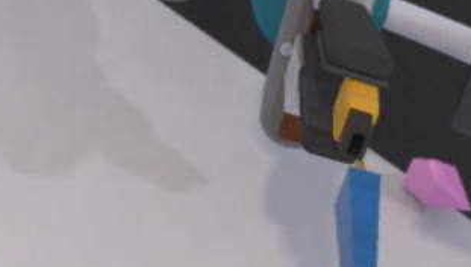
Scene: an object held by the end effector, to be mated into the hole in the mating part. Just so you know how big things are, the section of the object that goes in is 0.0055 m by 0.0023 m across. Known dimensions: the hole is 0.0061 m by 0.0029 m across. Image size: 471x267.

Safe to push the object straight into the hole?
Yes. It's lined up and straight, so push it straight in.

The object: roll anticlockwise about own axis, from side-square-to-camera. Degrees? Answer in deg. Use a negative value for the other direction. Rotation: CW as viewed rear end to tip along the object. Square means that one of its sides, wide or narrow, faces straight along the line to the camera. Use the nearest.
-20
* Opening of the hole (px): [355, 145]
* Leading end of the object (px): [356, 170]
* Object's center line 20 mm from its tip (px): [357, 226]
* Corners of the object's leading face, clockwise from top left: [355, 159], [365, 161], [357, 182], [347, 179]
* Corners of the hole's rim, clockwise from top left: [354, 132], [366, 135], [357, 157], [345, 154]
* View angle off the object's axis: 33°
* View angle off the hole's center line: 31°
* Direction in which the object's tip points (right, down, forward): [-0.01, -0.62, 0.78]

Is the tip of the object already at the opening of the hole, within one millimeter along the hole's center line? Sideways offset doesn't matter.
No
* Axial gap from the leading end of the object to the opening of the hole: 10.9 mm
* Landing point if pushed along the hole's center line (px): [356, 144]
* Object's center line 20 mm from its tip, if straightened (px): [357, 226]
